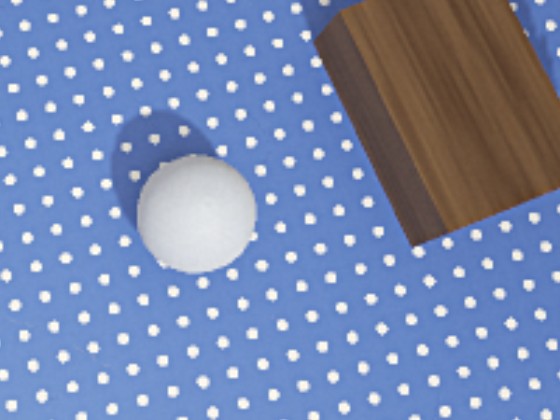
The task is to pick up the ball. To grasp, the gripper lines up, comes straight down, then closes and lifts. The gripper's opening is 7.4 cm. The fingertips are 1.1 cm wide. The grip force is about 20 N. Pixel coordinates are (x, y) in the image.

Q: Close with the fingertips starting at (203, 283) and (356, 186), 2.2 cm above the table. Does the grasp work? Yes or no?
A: No
